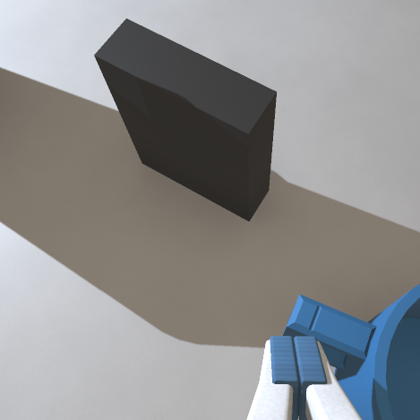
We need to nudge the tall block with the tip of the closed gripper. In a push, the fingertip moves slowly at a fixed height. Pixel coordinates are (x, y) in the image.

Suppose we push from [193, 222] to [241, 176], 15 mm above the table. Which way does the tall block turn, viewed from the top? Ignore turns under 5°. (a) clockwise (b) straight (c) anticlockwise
c
